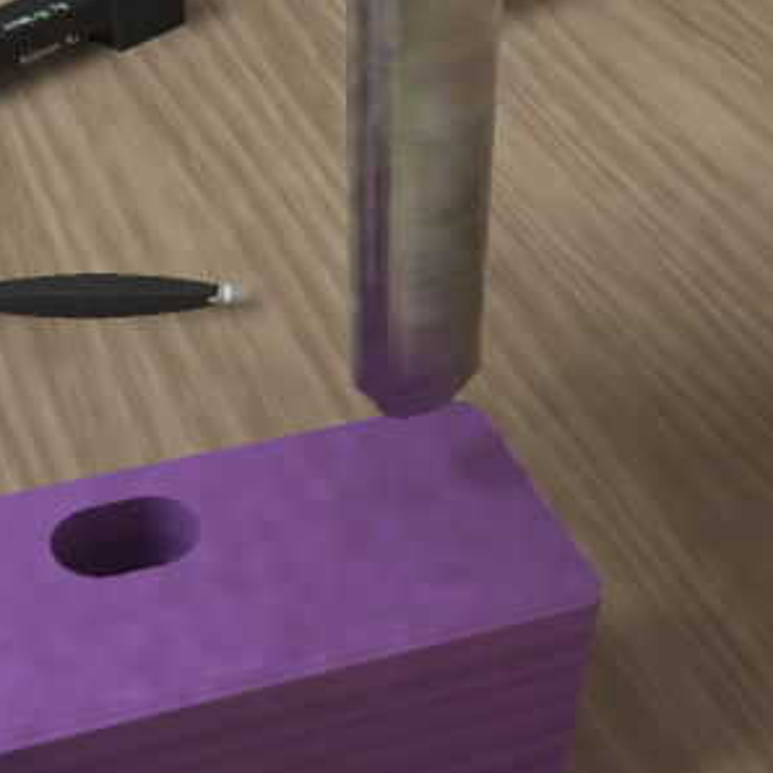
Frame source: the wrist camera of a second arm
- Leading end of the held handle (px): x=413, y=397
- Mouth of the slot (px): x=125, y=535
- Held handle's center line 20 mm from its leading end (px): x=418, y=226
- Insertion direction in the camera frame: [-0.04, 0.73, 0.68]
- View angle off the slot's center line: 48°
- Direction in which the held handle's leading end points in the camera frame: [0.00, 0.74, 0.67]
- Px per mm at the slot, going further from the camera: 6.9
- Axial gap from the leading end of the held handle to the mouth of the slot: 9.2 mm
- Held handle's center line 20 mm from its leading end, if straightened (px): x=427, y=227
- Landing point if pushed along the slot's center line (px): x=408, y=467
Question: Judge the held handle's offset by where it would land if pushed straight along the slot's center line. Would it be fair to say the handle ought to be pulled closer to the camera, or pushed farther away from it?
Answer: pulled
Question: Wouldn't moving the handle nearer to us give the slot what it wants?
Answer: Yes
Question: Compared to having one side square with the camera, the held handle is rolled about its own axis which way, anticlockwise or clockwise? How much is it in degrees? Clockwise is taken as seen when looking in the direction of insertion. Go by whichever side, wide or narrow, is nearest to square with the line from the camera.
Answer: Anticlockwise, 29°
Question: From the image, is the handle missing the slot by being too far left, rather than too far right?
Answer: No
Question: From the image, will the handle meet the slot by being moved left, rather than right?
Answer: Yes
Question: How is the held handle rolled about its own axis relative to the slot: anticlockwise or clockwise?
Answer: Anticlockwise
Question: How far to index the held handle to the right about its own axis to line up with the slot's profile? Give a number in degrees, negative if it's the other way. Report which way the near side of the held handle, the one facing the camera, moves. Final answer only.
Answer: -6
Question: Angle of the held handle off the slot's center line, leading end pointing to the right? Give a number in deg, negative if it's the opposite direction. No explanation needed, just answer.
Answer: +3
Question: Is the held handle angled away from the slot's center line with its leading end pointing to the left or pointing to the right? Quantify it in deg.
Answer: Right, 3°
